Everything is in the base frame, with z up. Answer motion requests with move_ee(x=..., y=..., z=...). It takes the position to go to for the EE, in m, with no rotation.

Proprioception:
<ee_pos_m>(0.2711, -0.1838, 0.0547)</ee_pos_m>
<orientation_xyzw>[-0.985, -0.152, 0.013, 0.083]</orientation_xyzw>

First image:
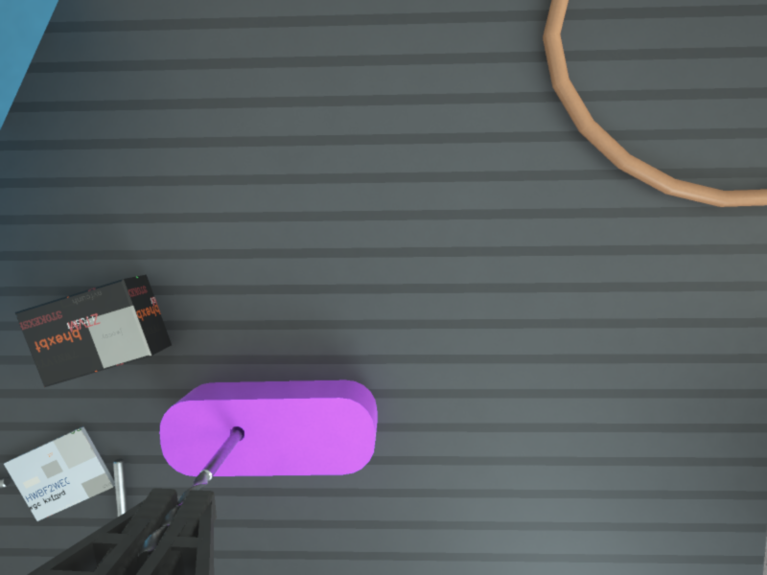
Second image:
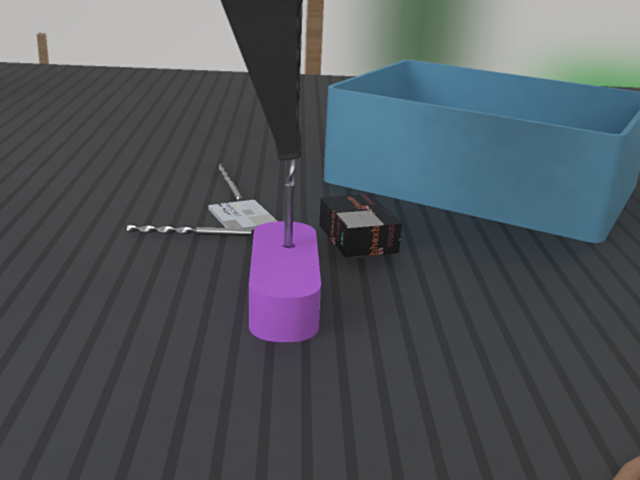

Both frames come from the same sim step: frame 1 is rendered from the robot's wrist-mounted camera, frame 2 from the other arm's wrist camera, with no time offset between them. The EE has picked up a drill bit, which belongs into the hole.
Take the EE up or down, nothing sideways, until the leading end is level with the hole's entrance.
move_ee(x=0.2711, y=-0.1838, z=0.0545)
